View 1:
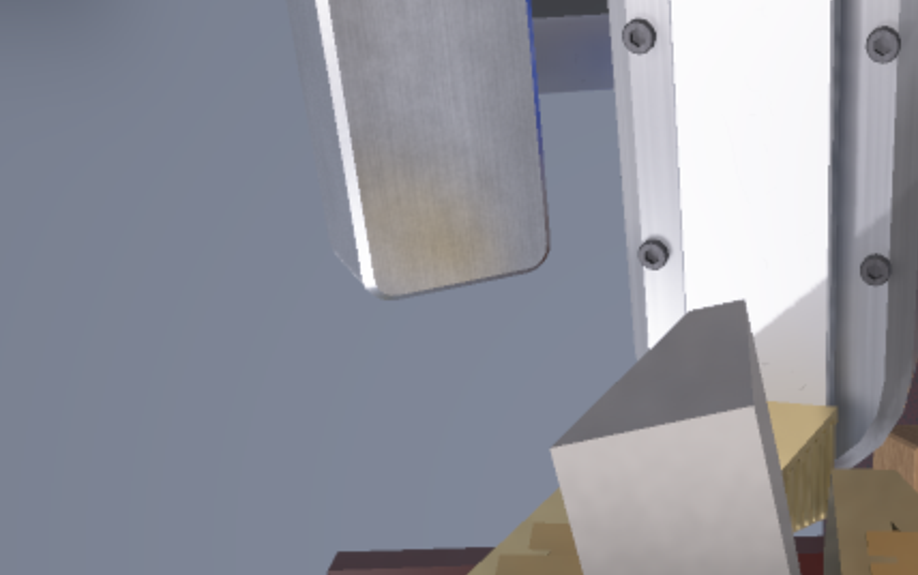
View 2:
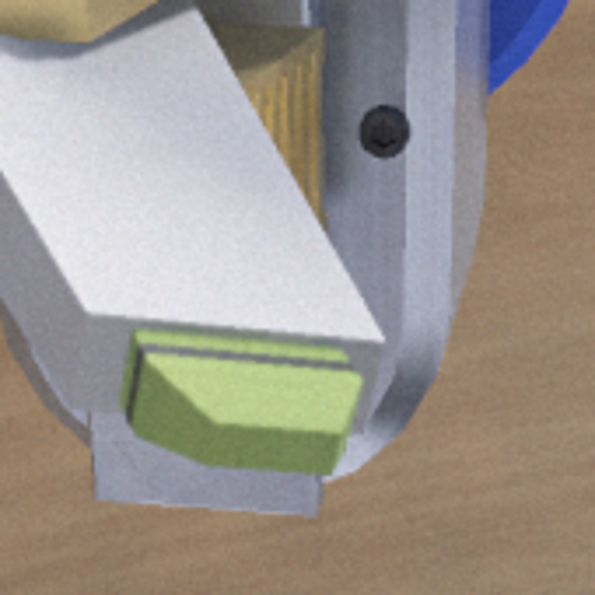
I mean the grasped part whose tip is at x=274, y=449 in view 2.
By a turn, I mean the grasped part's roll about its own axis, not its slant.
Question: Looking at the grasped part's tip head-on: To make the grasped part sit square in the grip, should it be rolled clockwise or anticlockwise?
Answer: Anticlockwise
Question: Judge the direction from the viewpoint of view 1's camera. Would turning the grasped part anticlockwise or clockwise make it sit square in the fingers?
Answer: Clockwise
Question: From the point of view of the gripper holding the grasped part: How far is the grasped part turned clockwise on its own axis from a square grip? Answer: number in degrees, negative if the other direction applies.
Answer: -13.4
